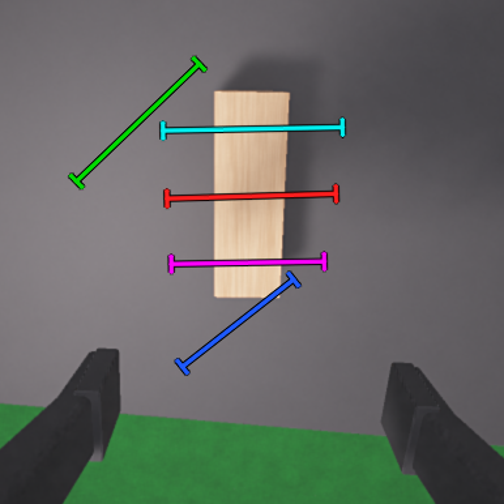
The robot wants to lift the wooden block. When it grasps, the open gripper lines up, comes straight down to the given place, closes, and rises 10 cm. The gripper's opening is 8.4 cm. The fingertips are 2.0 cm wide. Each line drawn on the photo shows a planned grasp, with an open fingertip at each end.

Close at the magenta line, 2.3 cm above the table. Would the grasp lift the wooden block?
Yes
